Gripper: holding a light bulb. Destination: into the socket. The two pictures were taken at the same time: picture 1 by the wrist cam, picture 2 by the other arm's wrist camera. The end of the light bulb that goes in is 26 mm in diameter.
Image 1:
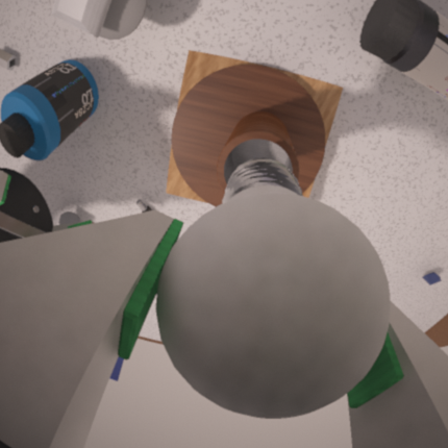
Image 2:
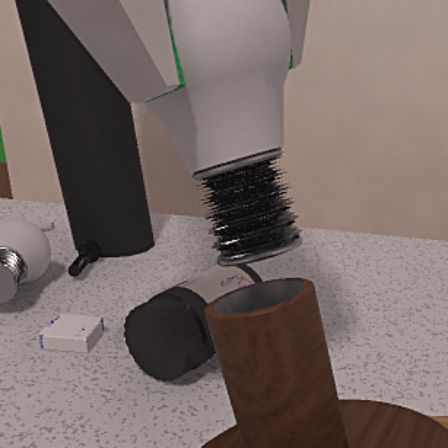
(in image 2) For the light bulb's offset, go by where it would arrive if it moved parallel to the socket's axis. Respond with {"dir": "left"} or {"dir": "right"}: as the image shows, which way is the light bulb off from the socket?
{"dir": "right"}

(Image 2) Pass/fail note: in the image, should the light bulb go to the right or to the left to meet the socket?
To the left

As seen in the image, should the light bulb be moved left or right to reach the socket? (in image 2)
Left

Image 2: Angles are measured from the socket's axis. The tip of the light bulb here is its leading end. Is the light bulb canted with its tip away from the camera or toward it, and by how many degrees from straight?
Tip toward the camera, 3°

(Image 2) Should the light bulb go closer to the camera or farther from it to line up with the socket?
Closer

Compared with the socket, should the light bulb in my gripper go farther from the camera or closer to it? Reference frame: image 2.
It should go closer to the camera.

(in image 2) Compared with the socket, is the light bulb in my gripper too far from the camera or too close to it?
It's too far from the camera.
